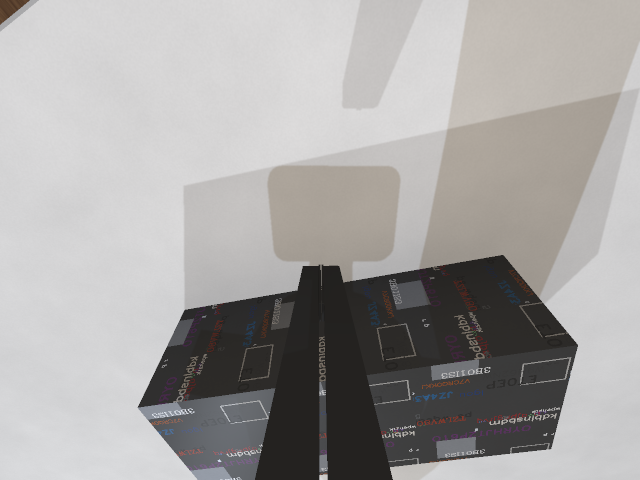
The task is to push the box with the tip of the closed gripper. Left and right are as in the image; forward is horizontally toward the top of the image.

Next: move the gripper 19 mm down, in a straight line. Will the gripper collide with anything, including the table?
No

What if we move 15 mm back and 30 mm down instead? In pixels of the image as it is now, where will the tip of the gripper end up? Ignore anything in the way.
(320, 259)
